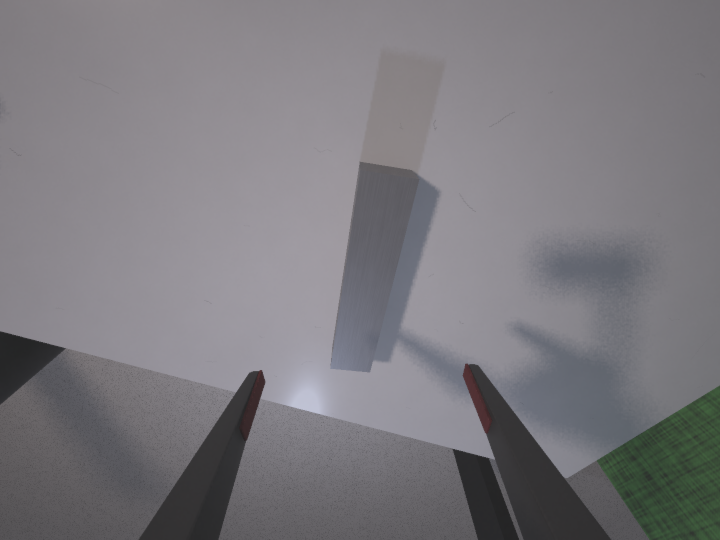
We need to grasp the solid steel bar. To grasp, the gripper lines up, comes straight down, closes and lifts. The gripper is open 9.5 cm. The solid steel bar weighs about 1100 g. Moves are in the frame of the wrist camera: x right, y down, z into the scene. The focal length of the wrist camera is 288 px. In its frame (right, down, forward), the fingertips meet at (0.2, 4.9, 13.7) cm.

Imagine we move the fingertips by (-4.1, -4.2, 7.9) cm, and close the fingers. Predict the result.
A finger hits the solid steel bar on the way in.

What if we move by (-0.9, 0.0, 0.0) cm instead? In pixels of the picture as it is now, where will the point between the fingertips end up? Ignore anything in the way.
(344, 372)

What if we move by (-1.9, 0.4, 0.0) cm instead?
(323, 381)

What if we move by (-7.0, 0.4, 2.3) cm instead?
(236, 364)

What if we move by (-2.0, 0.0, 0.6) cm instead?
(322, 368)
